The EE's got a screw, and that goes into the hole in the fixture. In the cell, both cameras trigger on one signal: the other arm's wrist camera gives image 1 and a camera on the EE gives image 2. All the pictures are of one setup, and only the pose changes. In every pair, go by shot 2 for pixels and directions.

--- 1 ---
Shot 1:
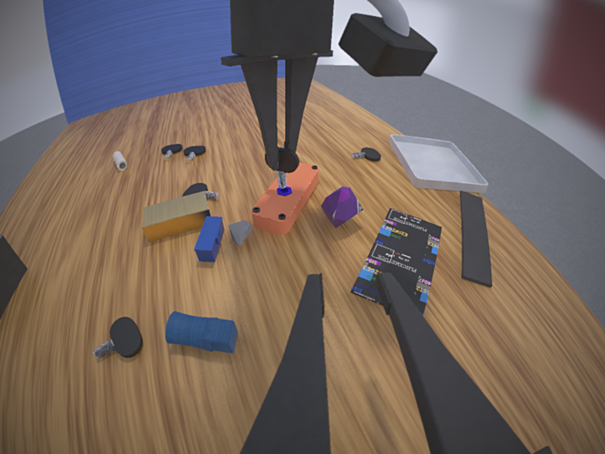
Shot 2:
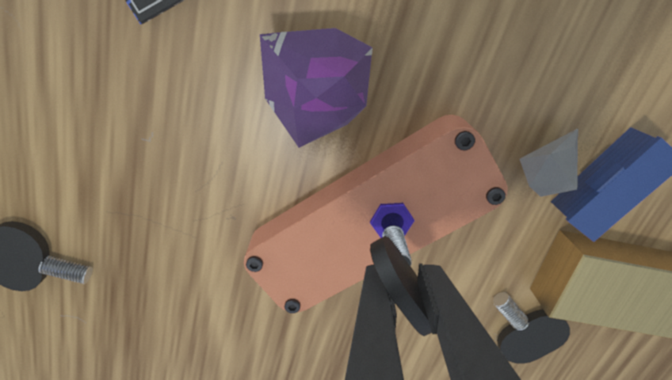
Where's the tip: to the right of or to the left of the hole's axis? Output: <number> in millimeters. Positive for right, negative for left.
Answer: -1
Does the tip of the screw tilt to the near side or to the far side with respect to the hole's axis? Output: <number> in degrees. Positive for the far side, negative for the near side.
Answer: 0
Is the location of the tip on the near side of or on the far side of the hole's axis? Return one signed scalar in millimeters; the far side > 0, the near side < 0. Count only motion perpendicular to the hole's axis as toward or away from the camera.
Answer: 4
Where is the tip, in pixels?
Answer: [392, 235]
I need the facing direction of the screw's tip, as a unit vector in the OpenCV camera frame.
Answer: [0.00, -0.42, 0.91]
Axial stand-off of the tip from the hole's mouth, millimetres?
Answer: 3 mm

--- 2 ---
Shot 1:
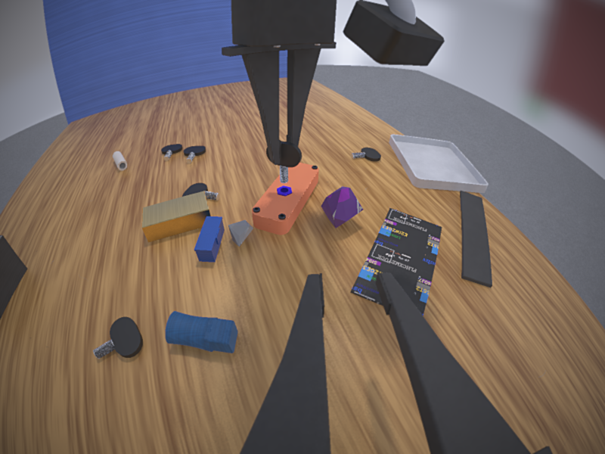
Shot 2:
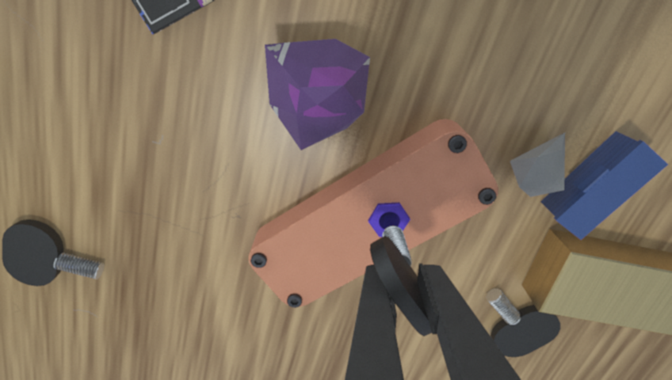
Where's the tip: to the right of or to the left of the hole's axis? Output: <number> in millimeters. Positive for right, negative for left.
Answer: 0
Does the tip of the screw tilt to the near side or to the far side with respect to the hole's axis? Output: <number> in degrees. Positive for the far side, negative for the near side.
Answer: 0
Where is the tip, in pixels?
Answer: [392, 235]
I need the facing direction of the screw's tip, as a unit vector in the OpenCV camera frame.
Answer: [0.00, -0.42, 0.91]
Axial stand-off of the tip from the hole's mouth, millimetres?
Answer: 10 mm

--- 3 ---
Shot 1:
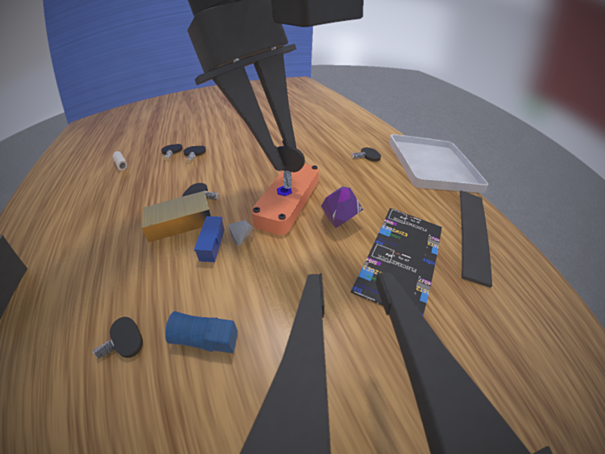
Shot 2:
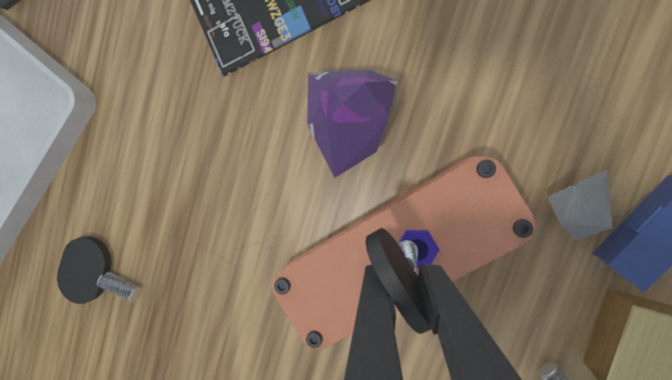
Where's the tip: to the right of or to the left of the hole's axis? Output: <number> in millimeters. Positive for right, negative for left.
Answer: -4
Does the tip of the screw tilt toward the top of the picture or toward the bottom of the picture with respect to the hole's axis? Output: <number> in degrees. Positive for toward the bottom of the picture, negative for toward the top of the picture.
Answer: -4
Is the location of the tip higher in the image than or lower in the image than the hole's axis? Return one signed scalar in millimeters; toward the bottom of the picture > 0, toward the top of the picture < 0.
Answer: 0
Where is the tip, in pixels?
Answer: [406, 250]
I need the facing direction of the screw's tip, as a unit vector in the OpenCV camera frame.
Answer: [0.22, -0.15, 0.96]
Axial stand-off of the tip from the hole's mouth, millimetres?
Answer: 3 mm

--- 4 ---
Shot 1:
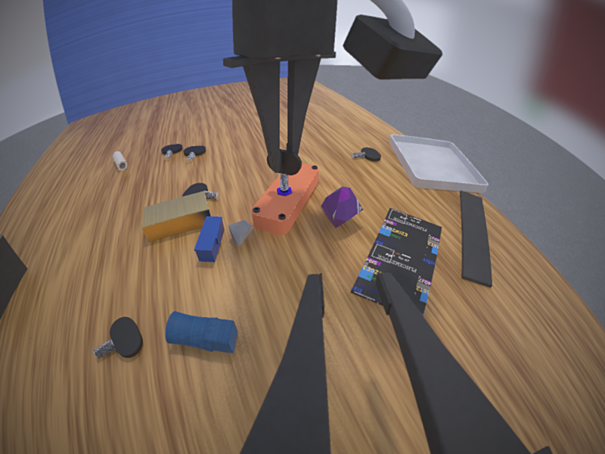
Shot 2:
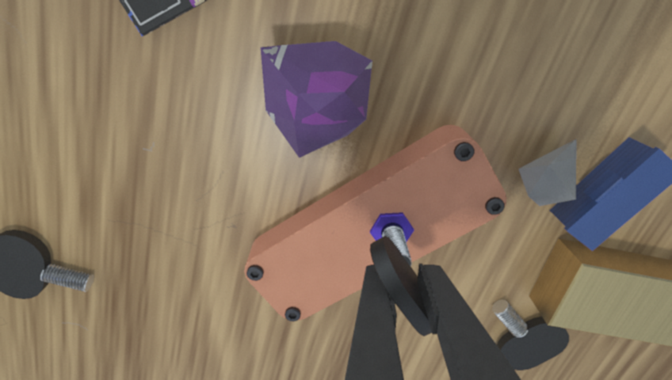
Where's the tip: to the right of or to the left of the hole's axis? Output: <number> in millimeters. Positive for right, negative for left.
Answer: 0
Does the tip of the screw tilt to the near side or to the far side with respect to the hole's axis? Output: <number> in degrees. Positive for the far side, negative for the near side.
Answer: 0
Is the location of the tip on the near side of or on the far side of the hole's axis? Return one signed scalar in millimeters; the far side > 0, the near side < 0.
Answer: 0
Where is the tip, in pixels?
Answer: [392, 235]
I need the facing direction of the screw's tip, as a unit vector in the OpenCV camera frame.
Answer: [0.00, -0.42, 0.91]
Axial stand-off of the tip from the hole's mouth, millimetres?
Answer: 2 mm

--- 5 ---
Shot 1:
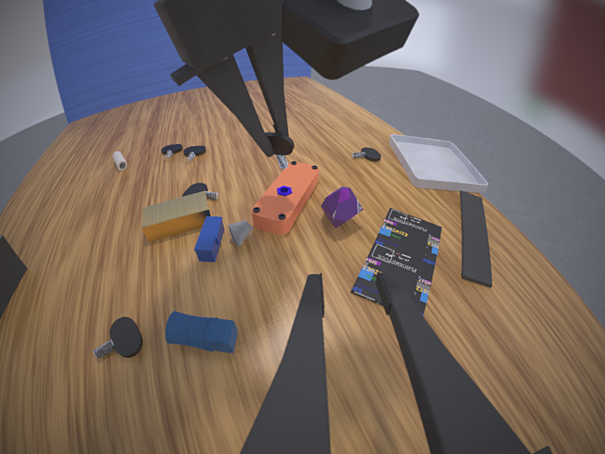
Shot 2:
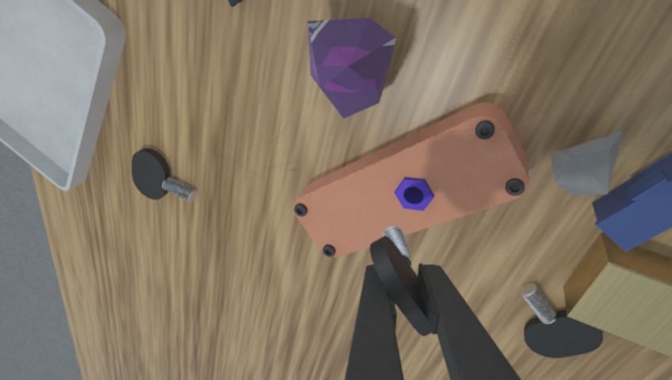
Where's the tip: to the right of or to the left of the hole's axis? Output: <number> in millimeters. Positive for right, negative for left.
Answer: -1
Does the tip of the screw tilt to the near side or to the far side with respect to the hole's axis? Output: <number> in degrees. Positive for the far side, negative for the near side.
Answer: 11
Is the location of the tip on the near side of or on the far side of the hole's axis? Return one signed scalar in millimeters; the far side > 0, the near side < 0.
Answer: 4
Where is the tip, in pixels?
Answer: [392, 235]
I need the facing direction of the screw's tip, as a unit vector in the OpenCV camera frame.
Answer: [0.00, -0.42, 0.91]
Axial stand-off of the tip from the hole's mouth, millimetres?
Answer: 24 mm
